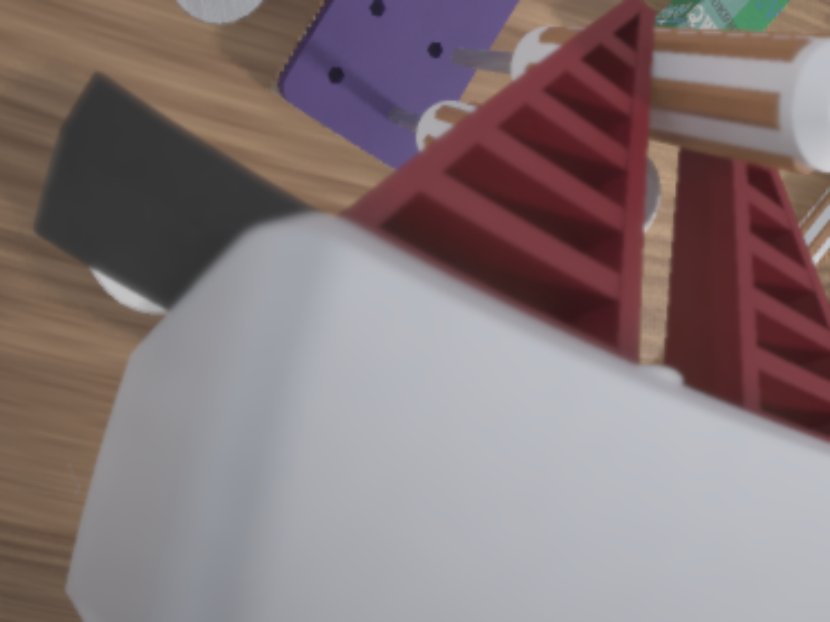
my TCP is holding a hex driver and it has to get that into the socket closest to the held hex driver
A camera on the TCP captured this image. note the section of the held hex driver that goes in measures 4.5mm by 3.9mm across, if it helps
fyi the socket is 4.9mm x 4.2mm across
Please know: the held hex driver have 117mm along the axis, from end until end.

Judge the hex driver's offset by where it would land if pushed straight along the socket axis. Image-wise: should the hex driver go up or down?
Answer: Up
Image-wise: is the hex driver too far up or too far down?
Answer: Too far down
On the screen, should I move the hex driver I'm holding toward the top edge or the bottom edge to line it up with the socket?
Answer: top
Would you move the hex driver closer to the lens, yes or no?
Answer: No
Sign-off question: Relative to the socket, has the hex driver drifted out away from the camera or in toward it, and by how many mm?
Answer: In toward the camera, 5.6 mm
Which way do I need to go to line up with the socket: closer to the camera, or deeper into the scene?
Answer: Deeper into the scene.
